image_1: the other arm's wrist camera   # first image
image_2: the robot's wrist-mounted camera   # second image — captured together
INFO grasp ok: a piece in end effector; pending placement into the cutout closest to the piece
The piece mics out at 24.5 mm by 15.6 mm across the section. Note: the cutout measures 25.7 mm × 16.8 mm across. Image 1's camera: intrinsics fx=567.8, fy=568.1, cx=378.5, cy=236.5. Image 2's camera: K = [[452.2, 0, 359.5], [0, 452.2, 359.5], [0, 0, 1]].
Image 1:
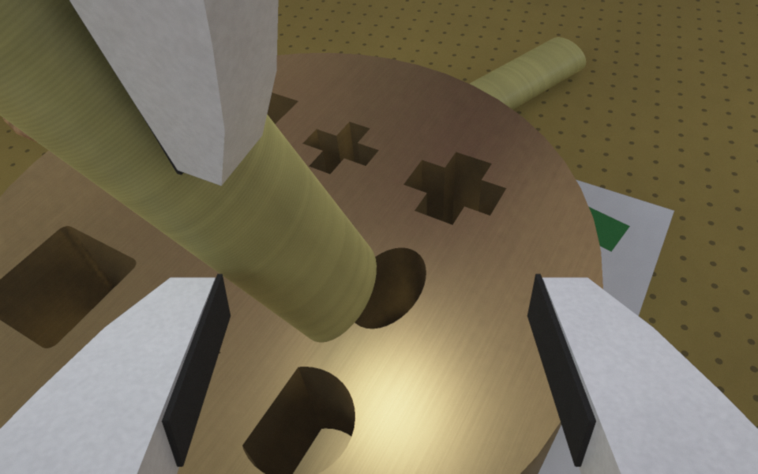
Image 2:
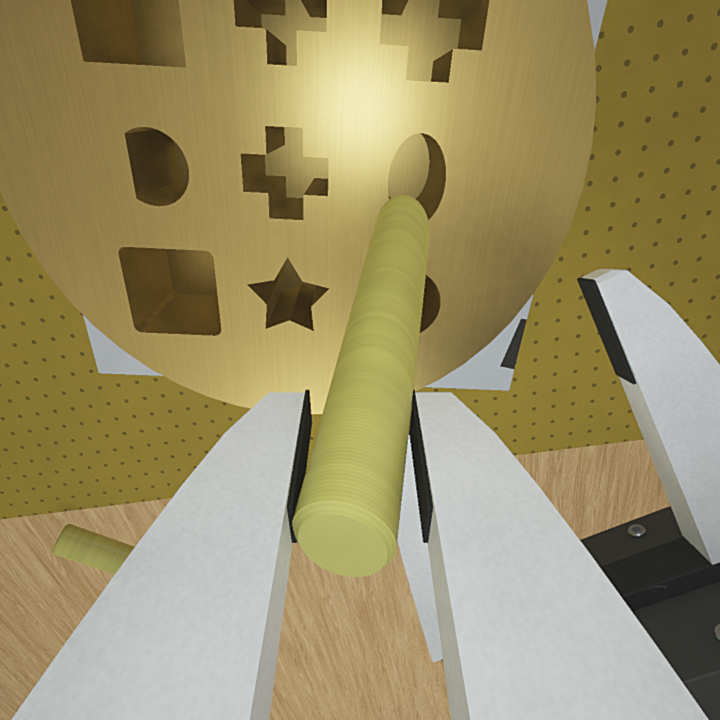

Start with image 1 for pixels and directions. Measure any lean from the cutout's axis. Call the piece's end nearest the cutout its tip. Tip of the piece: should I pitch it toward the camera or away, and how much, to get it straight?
Toward, 8°
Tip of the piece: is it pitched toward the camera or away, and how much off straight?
Away, 8°
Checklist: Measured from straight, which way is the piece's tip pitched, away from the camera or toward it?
The tip is pitched 8° away from the camera.
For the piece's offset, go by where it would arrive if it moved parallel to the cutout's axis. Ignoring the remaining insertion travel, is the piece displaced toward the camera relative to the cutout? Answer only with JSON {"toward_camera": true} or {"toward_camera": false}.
{"toward_camera": true}
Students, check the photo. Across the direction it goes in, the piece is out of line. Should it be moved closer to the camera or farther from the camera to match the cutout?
Farther
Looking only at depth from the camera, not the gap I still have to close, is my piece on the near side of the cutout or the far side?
It's on the near side.
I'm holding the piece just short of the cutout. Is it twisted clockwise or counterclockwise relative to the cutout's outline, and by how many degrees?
Counterclockwise, 3 degrees.
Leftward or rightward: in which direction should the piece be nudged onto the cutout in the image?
Rightward
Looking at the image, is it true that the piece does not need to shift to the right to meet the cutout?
No
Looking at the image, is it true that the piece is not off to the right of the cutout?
Yes
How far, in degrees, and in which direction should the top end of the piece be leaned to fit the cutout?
17° to the right
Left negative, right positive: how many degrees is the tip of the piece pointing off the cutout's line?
17°
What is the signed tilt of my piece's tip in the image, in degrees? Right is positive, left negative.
17°
